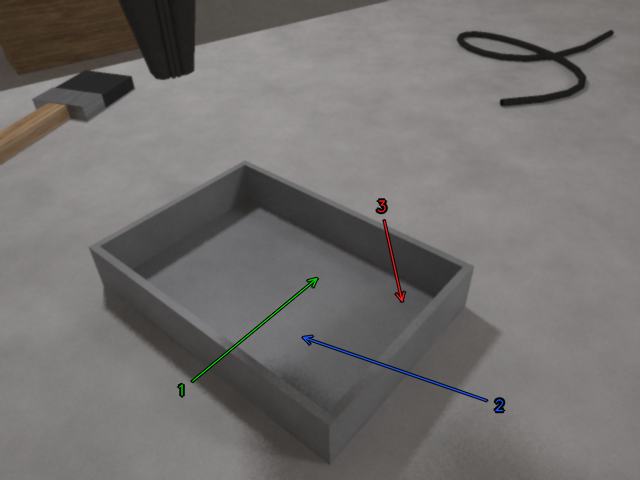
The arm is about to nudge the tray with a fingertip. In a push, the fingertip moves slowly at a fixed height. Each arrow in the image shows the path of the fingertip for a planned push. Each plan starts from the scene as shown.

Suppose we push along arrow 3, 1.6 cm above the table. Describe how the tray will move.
It slides, and turns clockwise by about 25° (seen from above).

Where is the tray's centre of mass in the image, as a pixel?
(278, 284)

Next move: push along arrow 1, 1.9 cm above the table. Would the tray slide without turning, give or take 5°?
No.
